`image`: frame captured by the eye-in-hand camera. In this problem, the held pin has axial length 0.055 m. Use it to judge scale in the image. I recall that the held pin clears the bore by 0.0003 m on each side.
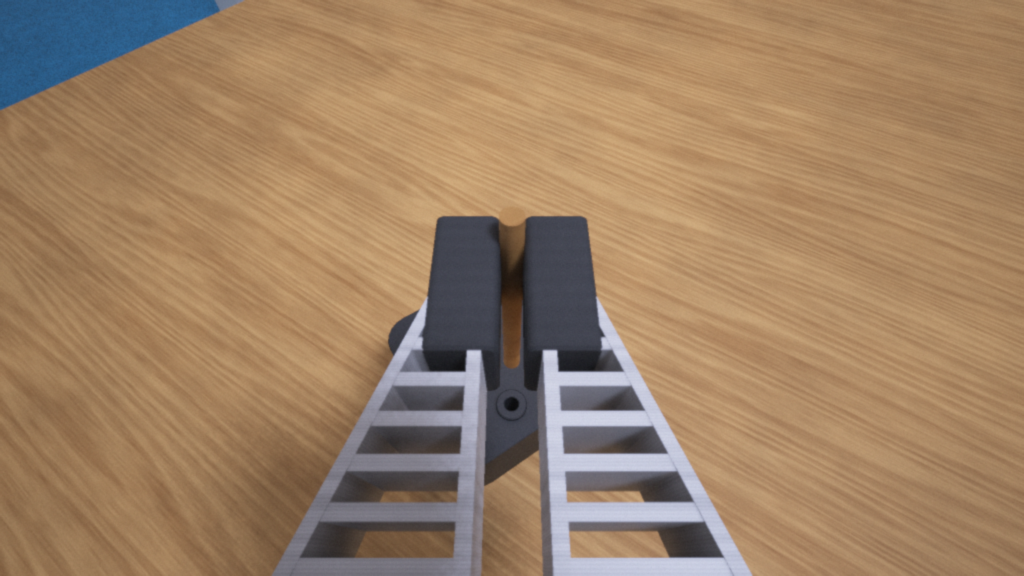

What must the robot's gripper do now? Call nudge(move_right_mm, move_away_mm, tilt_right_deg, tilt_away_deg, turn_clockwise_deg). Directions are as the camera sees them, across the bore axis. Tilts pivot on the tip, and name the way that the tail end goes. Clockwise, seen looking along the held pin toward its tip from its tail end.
nudge(-0.1, 0.0, 0, 0, 0)
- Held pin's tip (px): (511, 361)
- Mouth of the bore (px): (511, 403)
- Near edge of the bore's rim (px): (511, 410)
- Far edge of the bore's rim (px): (511, 396)
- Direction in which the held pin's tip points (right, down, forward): [0.00, 0.56, 0.83]
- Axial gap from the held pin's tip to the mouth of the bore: 33.7 mm
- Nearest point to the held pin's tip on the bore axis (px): (511, 361)
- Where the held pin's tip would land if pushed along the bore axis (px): (511, 403)
